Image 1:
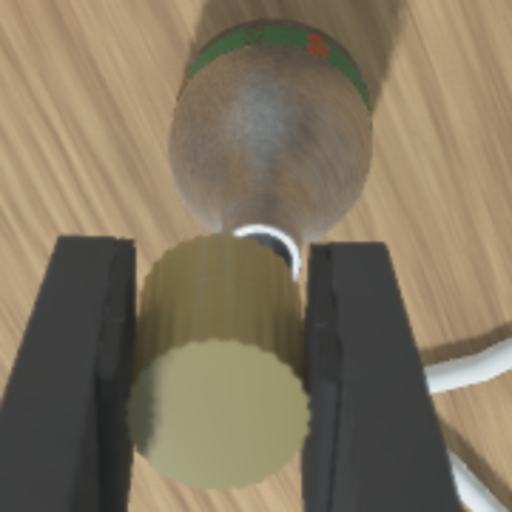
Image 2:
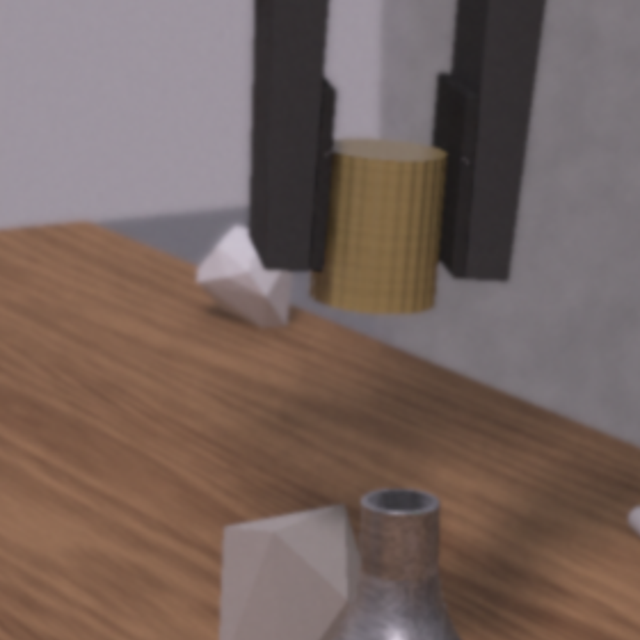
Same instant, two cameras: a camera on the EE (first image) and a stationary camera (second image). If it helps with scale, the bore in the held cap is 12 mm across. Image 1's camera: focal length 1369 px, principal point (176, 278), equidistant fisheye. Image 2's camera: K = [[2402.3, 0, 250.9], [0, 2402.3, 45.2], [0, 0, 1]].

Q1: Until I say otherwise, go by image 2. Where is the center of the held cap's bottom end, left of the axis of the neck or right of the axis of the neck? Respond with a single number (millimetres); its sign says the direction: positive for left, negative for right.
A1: 5
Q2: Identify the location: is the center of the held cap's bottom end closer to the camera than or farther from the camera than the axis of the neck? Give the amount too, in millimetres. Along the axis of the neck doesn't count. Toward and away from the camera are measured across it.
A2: farther, 8 mm
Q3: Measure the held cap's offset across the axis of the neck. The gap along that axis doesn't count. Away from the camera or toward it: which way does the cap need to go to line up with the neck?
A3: toward
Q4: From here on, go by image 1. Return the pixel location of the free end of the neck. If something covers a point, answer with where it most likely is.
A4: (258, 262)
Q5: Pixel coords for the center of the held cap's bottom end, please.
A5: (220, 305)
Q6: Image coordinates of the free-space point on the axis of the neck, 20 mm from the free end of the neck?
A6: (250, 346)
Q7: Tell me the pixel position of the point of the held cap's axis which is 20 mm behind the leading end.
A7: (218, 411)
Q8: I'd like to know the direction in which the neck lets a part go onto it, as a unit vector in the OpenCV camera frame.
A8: [0.10, -0.49, 0.87]
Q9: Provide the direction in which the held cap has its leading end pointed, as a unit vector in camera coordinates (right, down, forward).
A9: [0.04, -0.49, 0.87]
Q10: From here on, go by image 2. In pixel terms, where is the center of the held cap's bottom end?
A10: (371, 299)
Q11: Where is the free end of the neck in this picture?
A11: (400, 500)
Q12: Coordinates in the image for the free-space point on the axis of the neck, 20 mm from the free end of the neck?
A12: (403, 357)
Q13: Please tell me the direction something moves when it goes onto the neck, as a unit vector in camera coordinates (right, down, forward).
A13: [-0.01, 0.99, 0.13]
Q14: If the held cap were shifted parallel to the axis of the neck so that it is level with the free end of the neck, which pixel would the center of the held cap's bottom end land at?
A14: (368, 481)
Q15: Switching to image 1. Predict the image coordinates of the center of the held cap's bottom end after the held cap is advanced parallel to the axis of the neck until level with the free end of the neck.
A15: (235, 199)
